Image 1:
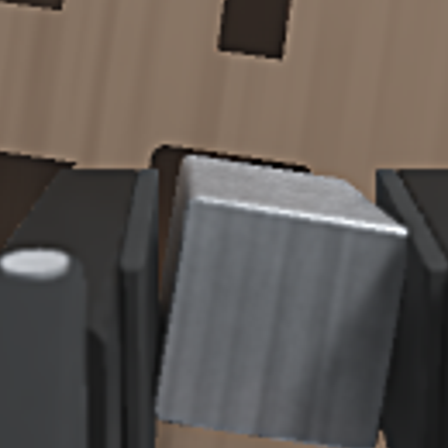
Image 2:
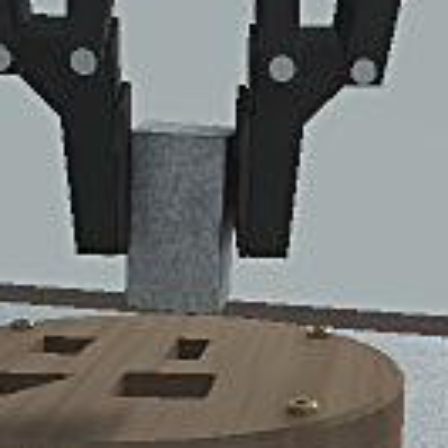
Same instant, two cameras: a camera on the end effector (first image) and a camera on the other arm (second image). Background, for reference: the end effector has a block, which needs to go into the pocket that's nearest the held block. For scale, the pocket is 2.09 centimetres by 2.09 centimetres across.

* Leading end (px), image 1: [252, 251]
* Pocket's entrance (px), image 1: [222, 237]
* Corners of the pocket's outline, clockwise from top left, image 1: [152, 142], [316, 167], [291, 331], [127, 306]
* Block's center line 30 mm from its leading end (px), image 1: [277, 312]
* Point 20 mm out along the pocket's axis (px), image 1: [221, 255]
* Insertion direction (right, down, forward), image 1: [0.02, 0.01, 1.00]
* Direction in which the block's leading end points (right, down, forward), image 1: [-0.03, -0.06, 1.00]
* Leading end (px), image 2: [179, 300]
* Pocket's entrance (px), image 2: [163, 384]
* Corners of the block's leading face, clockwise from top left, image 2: [143, 286], [230, 294], [218, 316], [123, 308]
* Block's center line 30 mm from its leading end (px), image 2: [184, 155]
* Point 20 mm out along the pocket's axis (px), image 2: [162, 291]
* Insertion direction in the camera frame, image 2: [-0.02, 0.97, 0.26]
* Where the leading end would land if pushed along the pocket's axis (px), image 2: [180, 384]
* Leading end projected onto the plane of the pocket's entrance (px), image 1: [249, 235]

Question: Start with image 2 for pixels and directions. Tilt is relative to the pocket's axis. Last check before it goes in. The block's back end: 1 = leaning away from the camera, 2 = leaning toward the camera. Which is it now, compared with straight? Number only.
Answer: 2

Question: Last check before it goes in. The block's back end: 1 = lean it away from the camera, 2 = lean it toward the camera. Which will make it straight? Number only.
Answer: 1

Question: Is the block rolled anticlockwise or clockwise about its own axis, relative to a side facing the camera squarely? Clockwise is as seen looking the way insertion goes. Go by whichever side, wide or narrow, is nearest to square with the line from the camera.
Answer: Clockwise

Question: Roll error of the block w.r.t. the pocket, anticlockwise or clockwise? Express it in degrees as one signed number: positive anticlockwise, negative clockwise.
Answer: -1

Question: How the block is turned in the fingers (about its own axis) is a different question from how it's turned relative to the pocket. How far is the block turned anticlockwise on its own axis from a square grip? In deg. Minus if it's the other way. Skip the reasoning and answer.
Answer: -9

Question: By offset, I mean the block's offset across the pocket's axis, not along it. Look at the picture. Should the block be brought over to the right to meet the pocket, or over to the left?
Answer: left

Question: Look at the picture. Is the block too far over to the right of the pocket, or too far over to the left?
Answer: right

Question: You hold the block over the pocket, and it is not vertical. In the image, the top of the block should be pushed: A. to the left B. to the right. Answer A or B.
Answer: A

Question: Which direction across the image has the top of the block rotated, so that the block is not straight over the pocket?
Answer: Right

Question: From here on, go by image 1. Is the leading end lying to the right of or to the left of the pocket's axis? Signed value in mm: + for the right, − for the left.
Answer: 4
